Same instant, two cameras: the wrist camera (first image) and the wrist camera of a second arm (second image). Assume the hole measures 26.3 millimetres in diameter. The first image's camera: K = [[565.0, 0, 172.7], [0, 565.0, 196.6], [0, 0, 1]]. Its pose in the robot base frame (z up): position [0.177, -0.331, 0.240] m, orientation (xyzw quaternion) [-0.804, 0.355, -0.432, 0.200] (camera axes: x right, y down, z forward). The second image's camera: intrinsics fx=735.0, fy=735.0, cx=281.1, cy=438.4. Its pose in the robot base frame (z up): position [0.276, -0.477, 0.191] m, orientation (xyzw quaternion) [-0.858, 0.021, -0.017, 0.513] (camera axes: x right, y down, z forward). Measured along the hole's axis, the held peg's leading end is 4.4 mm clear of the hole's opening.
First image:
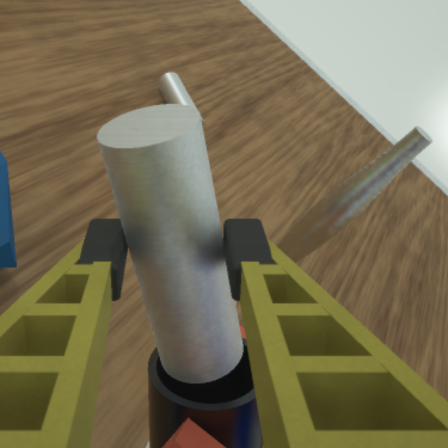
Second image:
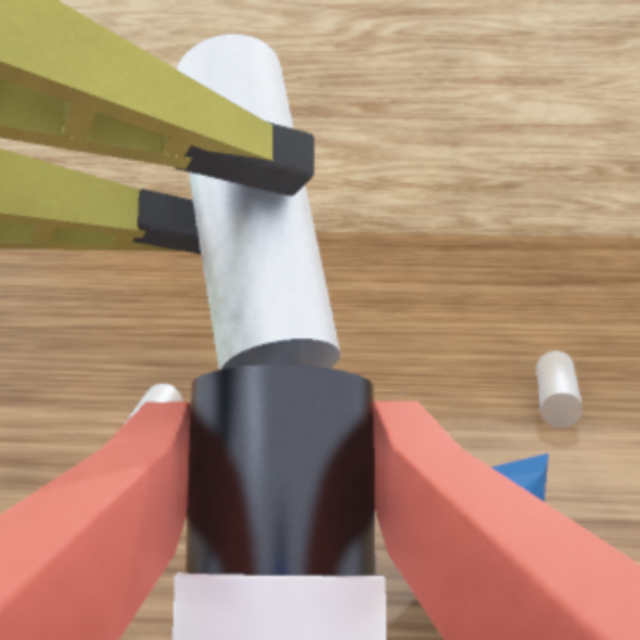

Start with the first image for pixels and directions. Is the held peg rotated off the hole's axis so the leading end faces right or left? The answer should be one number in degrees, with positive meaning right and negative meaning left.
11
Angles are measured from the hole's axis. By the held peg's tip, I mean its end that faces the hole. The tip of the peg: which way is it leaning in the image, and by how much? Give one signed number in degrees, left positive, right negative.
-11°
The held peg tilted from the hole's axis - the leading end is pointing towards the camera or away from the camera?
away
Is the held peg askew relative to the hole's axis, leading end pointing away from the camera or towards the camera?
away
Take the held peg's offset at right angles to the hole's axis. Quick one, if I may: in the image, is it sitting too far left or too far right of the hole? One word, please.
left
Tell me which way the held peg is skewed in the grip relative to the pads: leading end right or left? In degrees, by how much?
11 degrees right
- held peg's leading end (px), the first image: (201, 350)
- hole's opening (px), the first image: (208, 365)
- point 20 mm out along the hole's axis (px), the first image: (210, 298)
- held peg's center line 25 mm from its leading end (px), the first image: (182, 271)
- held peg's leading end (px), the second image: (280, 365)
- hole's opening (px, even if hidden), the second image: (282, 388)
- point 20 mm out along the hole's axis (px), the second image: (283, 275)
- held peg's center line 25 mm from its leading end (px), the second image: (257, 239)
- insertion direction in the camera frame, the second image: [-0.01, 0.99, -0.16]
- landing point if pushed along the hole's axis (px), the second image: (280, 390)
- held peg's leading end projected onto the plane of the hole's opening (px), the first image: (201, 364)
